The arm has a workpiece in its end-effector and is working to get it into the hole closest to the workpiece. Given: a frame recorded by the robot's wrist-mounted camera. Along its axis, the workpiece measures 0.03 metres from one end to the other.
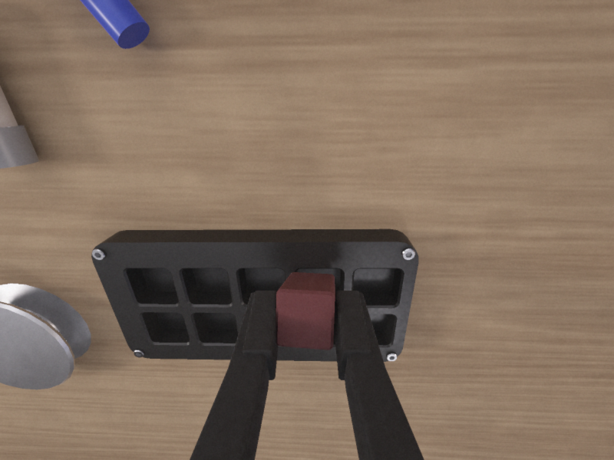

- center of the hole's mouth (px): (319, 288)
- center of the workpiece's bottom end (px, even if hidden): (311, 294)
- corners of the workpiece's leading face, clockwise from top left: (292, 273), (332, 275), (331, 315), (291, 313)
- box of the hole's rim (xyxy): [295, 269, 342, 306]
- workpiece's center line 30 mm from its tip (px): (304, 320)
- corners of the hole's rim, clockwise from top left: (295, 269), (342, 269), (341, 306), (297, 306)
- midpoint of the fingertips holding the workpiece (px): (306, 305)
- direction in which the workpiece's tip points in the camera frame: [0.10, -0.03, 0.99]
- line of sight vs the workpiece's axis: 17 degrees
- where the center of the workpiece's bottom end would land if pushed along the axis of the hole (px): (311, 286)
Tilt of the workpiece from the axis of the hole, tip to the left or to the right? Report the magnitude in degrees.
right, 4 degrees
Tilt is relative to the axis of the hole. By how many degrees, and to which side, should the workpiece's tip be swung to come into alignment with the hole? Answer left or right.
4 degrees, left
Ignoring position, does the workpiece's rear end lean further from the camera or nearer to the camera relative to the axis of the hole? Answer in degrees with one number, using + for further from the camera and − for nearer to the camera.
-23
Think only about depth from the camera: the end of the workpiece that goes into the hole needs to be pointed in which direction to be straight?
Toward the camera
